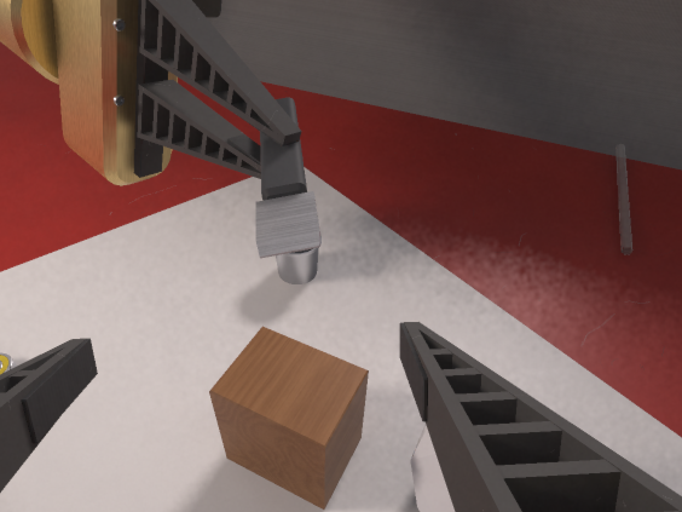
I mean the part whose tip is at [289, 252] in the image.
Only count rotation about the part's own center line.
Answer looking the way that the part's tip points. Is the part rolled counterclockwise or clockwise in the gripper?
clockwise
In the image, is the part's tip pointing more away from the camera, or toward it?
toward
